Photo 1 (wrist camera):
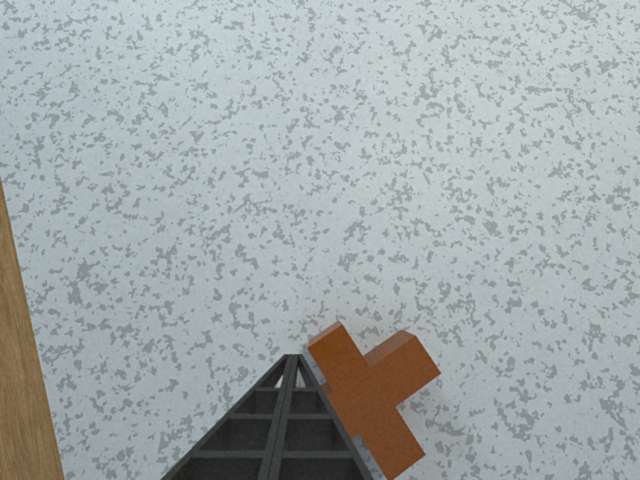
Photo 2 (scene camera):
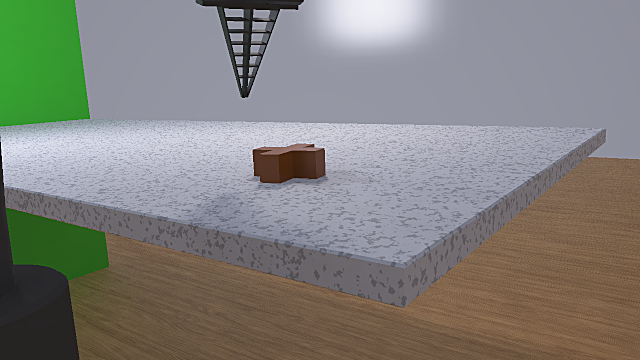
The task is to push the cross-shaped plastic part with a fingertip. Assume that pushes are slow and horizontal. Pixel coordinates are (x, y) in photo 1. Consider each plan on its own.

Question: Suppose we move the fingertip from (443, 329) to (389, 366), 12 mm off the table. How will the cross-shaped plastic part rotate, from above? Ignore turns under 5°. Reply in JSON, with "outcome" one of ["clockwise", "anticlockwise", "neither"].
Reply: {"outcome": "neither"}

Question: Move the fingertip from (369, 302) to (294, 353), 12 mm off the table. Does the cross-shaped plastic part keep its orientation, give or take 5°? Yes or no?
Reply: No

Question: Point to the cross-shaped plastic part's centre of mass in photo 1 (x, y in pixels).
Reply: (360, 391)

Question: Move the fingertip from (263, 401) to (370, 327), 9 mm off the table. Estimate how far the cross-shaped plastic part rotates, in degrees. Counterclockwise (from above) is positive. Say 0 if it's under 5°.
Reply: -40

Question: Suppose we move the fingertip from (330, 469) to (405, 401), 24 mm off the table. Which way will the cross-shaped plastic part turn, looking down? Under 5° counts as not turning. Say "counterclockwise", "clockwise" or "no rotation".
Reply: counterclockwise

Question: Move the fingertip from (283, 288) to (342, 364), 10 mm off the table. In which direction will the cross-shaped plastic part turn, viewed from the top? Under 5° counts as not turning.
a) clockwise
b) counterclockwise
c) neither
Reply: c

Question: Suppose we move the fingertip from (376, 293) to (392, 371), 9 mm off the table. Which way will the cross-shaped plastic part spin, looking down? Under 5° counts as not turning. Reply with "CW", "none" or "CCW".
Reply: CW

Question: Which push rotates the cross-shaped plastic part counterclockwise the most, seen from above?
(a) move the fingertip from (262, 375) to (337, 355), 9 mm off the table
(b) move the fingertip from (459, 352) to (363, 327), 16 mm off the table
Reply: (b)

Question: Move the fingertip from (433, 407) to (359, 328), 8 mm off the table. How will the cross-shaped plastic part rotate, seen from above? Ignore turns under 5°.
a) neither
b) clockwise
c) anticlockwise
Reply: c

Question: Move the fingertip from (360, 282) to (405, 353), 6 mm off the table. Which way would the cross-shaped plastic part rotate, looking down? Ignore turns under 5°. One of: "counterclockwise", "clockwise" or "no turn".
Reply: clockwise

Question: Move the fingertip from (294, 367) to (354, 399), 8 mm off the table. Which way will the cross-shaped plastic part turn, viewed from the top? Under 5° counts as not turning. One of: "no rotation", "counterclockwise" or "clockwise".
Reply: counterclockwise
